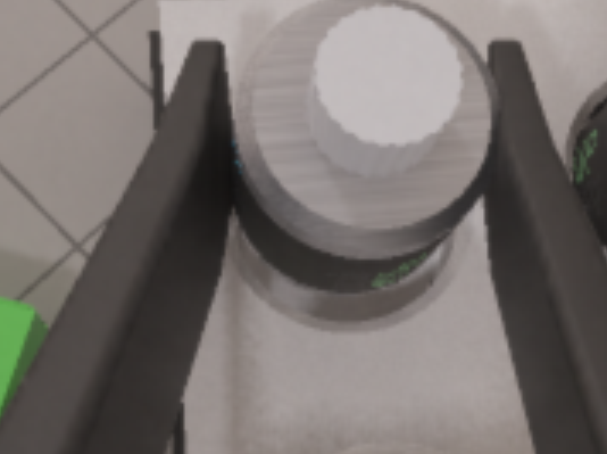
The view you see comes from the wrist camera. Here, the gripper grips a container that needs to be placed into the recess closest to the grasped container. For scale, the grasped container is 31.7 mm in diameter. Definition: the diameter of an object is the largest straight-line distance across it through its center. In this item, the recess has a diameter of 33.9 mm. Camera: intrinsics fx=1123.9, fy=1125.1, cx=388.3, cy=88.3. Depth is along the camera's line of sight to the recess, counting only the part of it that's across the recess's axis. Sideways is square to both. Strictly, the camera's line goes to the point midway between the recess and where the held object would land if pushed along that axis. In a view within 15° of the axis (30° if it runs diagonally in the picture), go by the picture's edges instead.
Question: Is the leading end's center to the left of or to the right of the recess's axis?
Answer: Left
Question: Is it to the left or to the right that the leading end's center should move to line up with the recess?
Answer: Right
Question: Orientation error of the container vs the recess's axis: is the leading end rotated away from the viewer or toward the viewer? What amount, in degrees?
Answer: 1.2 deg away
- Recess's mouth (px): (348, 204)
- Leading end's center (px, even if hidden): (340, 188)
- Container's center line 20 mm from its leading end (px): (358, 148)
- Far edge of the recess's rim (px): (389, 105)
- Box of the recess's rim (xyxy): [232, 96, 460, 319]
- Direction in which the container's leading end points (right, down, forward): [-0.15, 0.34, 0.93]
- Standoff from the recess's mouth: 4.0 mm
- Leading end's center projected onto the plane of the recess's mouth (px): (337, 196)
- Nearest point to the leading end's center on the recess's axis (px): (351, 196)
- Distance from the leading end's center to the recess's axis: 1.9 mm
